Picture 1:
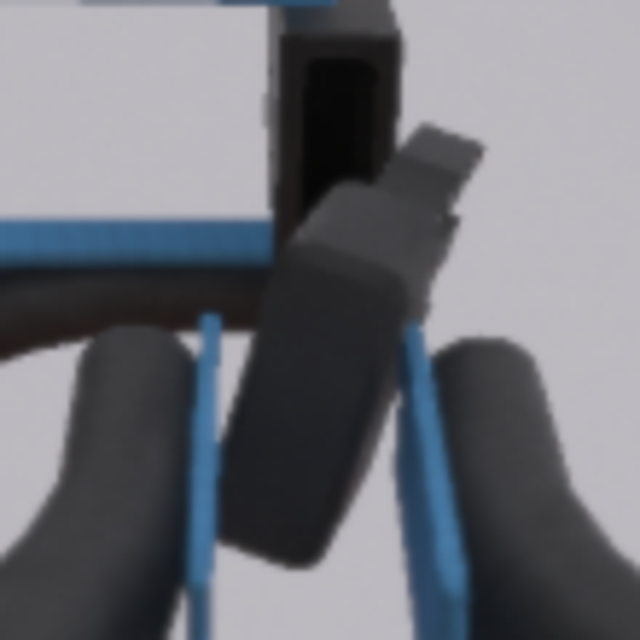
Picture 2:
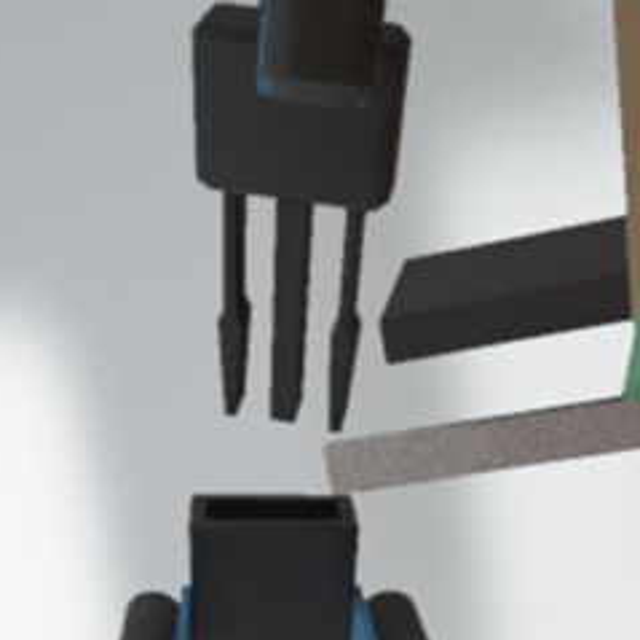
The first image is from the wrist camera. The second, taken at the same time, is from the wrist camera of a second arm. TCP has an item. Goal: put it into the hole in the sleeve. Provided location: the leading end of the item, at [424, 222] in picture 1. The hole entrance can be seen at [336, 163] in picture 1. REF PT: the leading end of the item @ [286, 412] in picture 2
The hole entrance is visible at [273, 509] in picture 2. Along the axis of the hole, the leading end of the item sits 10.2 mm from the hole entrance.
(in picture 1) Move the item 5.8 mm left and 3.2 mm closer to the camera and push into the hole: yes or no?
No. Swing the item's rear end 14° right and 4° farther from the camera, pivoting on its tip. Turn it 14° counterclockwise, as seen from its rear end. Then make that move, and slide it straight in.

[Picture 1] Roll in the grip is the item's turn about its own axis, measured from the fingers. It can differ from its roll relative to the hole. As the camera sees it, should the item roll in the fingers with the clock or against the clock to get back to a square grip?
against the clock

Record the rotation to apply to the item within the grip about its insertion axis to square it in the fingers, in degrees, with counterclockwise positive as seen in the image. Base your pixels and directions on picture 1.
+14°

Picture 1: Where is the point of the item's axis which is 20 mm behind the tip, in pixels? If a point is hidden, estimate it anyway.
[373, 299]

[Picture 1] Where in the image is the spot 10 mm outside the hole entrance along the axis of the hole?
[341, 197]

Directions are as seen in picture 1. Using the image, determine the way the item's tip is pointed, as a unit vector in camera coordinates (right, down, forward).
[0.18, -0.36, 0.91]

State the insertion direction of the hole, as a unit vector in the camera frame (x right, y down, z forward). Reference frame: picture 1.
[-0.07, -0.38, 0.92]

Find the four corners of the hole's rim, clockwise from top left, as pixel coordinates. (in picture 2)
[205, 499], [338, 499], [342, 520], [204, 519]

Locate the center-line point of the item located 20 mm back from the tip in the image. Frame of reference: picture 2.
[292, 260]

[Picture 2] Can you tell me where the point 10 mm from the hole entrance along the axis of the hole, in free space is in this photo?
[274, 433]

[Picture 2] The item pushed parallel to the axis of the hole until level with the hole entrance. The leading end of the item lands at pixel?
[284, 487]

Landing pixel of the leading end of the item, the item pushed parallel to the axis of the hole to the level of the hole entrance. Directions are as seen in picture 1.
[414, 187]
